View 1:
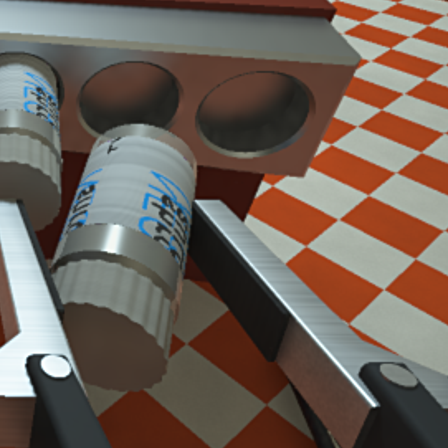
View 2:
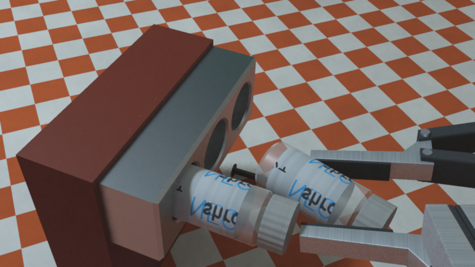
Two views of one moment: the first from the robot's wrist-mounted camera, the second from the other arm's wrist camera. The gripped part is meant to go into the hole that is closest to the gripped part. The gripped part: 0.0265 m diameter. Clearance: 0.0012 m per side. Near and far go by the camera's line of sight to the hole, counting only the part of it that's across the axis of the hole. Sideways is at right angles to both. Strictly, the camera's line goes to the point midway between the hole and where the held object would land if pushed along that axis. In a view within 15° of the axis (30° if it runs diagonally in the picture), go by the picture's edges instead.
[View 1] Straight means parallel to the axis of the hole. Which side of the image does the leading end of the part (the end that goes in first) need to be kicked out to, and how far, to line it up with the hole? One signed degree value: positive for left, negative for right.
14.5°
